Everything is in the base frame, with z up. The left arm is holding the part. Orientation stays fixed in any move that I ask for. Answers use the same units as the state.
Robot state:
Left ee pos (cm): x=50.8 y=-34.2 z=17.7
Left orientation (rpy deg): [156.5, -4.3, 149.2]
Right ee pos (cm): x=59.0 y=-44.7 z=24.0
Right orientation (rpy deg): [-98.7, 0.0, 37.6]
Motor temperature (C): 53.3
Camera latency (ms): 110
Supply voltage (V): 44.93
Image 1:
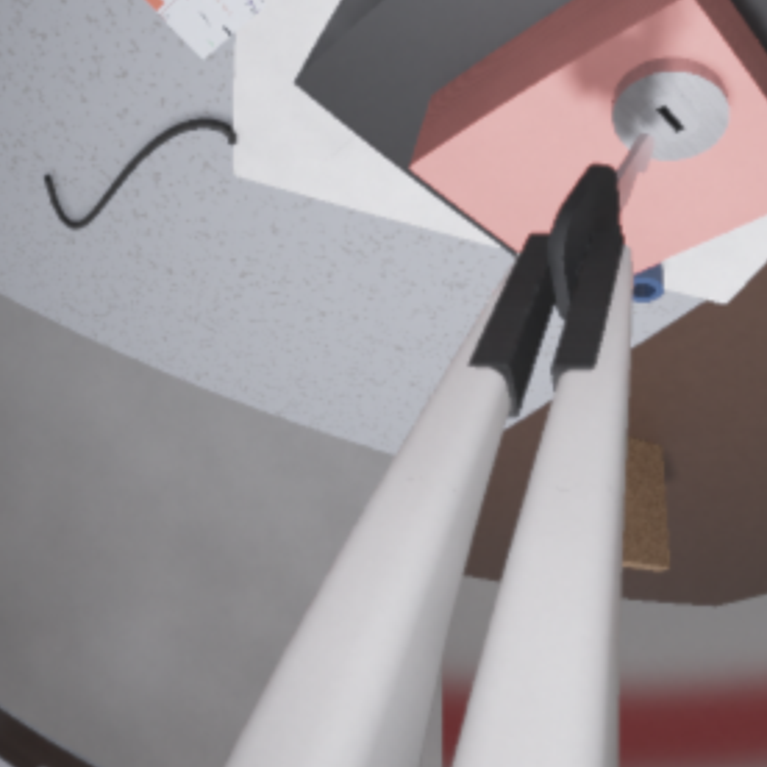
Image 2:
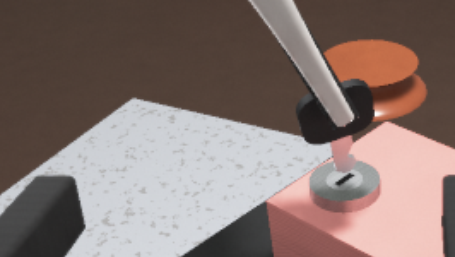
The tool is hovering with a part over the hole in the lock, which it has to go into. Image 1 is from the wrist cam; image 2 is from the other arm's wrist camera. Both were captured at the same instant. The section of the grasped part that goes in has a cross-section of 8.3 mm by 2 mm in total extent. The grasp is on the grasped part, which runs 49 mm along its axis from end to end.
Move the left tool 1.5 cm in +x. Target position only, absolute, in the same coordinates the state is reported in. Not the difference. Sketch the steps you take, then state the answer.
Now at x=50.8 y=-34.2 z=17.7
Move by x=1.5 y=0.0 z=0.0
x: 50.8 + 1.5 = 52.3
y: -34.2 + 0.0 = -34.2
z: 17.7 + 0.0 = 17.7
Final answer: x=52.3 y=-34.2 z=17.7
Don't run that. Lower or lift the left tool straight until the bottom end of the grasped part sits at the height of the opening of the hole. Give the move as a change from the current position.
x=0.0 y=0.0 z=-0.8
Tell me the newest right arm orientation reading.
[-98.7, 0.0, 37.6]
